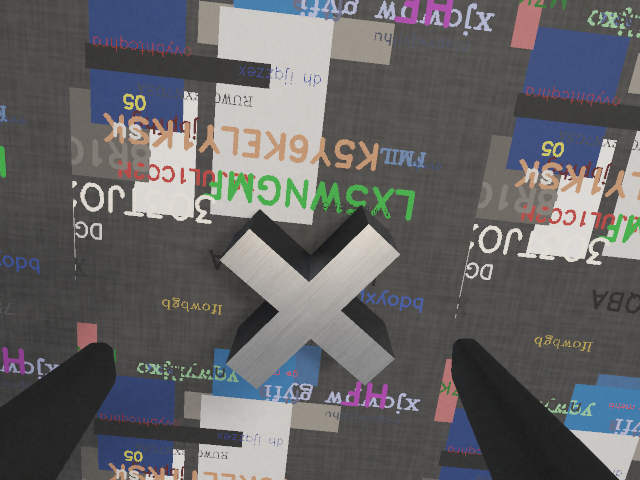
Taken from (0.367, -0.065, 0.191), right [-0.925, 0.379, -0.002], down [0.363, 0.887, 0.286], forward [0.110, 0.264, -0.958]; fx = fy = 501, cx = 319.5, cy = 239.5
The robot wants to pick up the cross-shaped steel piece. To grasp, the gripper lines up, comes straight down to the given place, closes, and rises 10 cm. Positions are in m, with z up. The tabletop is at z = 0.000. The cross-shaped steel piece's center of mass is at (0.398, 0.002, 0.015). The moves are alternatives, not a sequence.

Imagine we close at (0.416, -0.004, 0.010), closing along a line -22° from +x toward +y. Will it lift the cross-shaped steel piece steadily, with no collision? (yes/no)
yes

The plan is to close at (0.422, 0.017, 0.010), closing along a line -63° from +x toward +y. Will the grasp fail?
No

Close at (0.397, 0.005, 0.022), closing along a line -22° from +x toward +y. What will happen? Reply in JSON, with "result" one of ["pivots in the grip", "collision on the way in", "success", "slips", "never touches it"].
{"result": "success"}

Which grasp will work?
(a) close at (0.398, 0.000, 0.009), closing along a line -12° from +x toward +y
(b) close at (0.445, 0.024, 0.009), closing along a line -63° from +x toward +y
(a)

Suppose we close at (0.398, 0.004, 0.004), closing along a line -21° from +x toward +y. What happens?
It's held firmly, and lifts cleanly.

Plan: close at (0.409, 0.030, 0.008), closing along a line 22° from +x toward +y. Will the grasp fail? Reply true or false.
false
